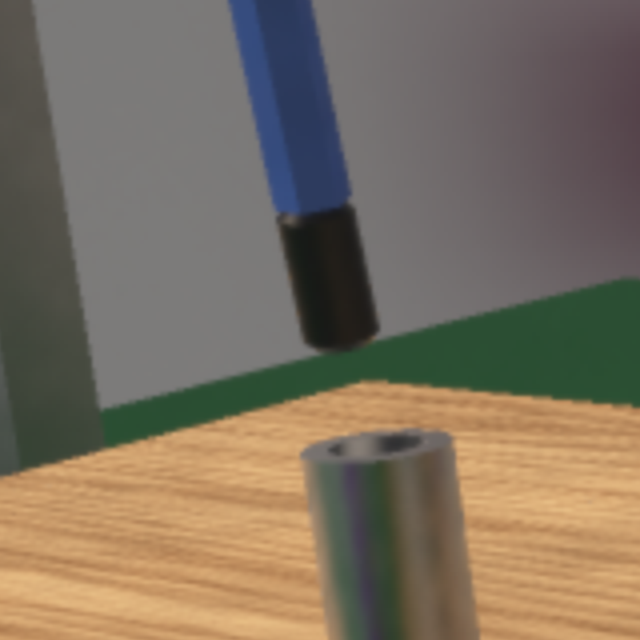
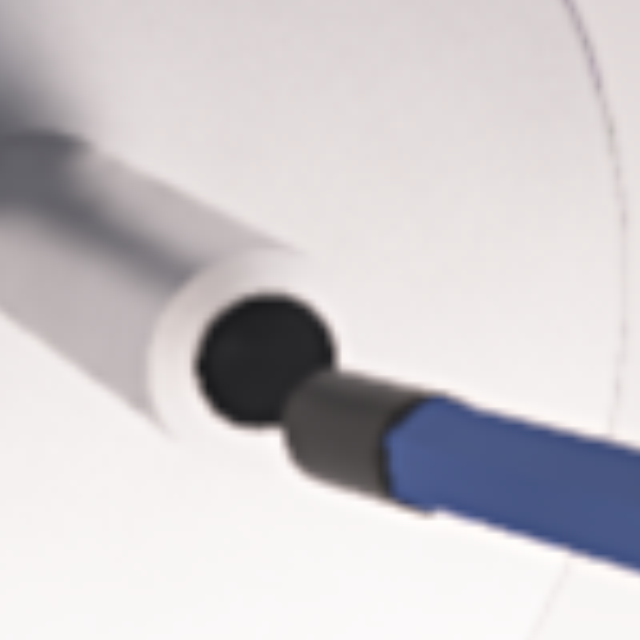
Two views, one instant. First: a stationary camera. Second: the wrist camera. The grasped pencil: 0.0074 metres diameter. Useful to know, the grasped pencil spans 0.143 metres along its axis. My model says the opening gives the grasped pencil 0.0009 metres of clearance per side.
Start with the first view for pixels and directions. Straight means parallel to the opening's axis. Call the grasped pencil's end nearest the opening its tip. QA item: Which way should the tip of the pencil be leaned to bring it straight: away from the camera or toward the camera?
The tip should be leaned 7° toward the camera.
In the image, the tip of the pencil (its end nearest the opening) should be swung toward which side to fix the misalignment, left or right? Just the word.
left
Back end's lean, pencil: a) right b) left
b
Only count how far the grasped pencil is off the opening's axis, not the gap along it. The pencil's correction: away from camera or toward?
Toward the camera.
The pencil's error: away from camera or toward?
Away from the camera.
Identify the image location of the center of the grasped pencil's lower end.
[343, 344]
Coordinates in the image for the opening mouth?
[377, 445]
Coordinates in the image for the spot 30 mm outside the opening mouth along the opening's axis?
[333, 138]
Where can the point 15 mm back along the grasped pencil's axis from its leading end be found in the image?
[311, 195]
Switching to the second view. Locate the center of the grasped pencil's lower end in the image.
[331, 425]
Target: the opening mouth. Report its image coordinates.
[266, 362]
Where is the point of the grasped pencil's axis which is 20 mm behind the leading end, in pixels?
[490, 470]
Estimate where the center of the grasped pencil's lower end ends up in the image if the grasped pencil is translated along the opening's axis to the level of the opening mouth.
[279, 392]
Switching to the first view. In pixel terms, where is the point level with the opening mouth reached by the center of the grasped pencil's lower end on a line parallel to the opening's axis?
[357, 444]
